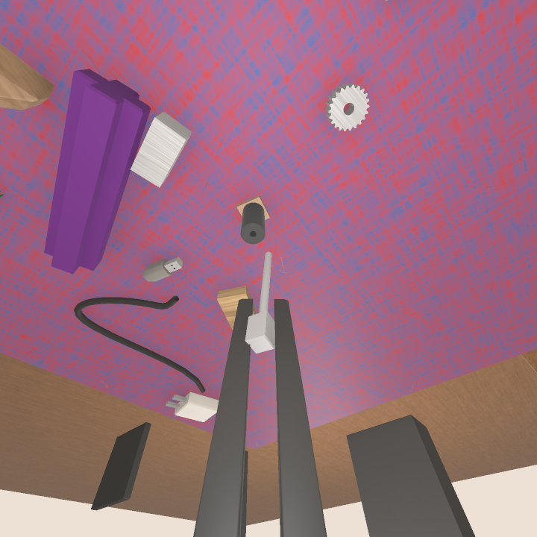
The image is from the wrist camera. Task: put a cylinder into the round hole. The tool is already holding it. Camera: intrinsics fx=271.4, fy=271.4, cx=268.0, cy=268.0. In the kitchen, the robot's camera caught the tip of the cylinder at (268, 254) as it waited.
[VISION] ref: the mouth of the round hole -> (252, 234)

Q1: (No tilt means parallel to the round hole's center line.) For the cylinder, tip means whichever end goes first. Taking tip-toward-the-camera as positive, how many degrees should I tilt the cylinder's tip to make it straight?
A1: 2 degrees
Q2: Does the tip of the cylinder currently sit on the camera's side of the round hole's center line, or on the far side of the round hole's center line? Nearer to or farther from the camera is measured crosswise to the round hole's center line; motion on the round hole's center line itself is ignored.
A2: Far side
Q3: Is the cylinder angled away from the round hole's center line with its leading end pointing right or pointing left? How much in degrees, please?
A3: Right, 5°
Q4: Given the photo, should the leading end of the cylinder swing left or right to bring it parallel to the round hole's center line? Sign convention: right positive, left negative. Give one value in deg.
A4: -5
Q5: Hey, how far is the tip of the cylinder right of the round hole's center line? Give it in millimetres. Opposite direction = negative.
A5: 9.7
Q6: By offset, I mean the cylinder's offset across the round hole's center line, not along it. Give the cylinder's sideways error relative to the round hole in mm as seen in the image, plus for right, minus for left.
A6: +9.7 mm
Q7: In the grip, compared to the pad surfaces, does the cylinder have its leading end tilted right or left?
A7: Right
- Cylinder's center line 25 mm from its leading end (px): (266, 279)
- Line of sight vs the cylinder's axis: 34°
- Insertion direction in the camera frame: [-0.03, -0.62, 0.78]
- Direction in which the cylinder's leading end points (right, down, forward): [0.05, -0.60, 0.80]
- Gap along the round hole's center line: 16.4 mm
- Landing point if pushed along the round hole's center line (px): (267, 239)
